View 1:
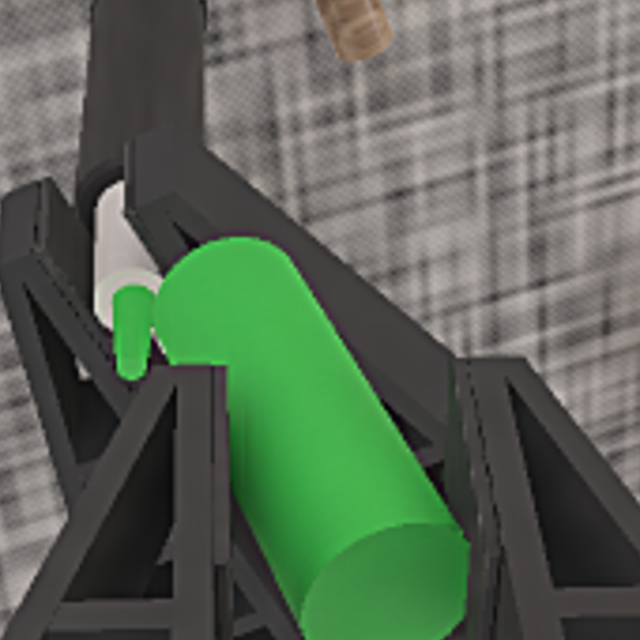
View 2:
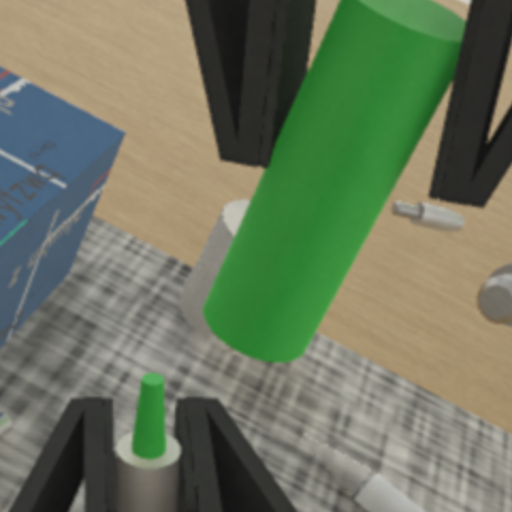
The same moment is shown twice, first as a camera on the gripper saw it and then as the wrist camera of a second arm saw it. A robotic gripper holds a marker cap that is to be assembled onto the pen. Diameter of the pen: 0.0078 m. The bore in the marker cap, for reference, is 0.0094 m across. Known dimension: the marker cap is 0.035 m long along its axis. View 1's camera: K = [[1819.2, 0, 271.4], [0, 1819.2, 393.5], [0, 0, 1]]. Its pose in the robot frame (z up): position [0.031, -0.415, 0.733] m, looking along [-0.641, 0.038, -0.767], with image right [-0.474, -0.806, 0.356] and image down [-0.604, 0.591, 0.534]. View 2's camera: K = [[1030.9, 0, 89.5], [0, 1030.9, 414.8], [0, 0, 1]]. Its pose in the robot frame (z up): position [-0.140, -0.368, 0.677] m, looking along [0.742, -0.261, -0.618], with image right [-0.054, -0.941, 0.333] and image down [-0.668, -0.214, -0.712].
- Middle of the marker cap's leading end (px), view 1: [226, 302]
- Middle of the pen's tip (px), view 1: [131, 368]
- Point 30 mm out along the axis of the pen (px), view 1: [118, 635]
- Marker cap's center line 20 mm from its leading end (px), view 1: [311, 456]
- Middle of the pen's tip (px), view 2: [152, 378]
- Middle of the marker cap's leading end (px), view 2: [254, 328]
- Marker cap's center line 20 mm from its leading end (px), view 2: [335, 163]
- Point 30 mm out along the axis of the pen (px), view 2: [169, 93]
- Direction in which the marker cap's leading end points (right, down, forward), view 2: [-0.28, 0.72, 0.63]
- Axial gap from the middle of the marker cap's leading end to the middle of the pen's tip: 3.6 mm
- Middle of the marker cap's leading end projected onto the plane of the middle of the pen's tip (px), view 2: [250, 356]
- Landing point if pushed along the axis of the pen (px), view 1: [225, 276]
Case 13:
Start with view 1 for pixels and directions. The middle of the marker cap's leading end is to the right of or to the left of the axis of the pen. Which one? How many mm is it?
7.4 mm right
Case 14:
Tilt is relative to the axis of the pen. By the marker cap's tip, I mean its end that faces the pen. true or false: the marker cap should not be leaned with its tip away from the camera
true
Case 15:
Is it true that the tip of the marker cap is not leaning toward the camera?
Yes
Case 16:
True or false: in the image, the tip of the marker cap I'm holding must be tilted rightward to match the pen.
True
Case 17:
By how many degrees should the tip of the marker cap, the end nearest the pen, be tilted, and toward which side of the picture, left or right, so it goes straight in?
16° to the right
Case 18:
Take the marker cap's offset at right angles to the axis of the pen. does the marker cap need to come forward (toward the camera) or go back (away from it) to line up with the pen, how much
back, 9.2 mm
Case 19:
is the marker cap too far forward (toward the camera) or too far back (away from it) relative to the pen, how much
too far forward, 9.2 mm
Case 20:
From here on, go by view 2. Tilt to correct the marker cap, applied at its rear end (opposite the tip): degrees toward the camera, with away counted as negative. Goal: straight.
-3°
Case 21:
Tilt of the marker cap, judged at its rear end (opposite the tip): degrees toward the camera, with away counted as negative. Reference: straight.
3°
